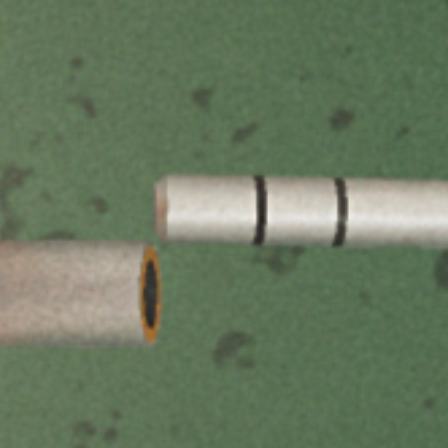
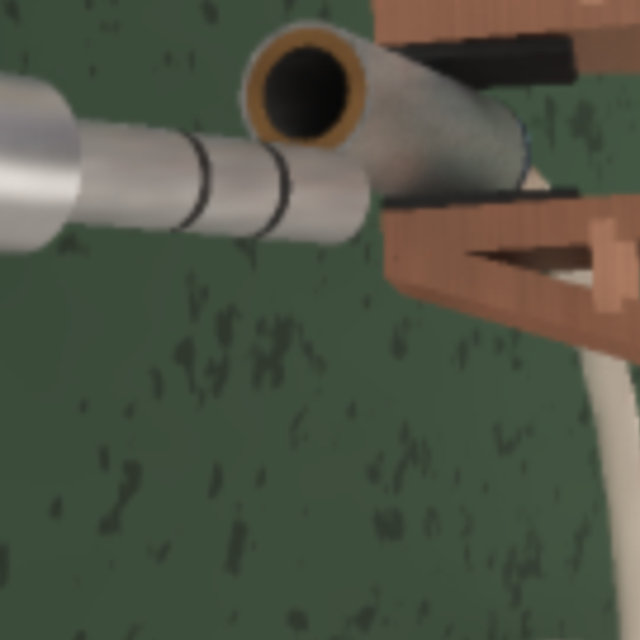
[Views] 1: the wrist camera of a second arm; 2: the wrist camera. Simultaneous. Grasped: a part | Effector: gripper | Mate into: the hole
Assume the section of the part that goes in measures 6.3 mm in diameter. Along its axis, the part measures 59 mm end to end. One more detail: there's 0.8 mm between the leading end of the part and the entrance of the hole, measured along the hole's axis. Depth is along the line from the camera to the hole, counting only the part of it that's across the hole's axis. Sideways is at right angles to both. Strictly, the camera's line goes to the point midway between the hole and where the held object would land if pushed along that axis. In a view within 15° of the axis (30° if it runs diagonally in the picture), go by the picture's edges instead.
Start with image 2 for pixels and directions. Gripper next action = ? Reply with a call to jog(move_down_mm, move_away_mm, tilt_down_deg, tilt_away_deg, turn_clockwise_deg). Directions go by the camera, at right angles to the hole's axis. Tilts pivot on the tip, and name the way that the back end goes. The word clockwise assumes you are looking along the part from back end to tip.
jog(-5.9, 5.5, -8, -15, 0)
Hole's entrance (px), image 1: x=150, y=294
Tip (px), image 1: x=154, y=208
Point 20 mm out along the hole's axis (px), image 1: x=363, y=295
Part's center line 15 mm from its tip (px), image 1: x=314, y=211
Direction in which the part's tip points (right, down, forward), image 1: [-0.98, 0.01, -0.18]
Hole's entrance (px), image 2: x=306, y=93
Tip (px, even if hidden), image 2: x=342, y=198
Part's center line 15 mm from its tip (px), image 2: x=191, y=182
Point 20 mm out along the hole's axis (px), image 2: x=175, y=42
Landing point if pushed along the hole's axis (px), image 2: x=347, y=199
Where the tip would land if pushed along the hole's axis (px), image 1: x=145, y=208

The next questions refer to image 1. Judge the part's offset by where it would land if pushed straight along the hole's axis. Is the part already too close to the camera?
Yes
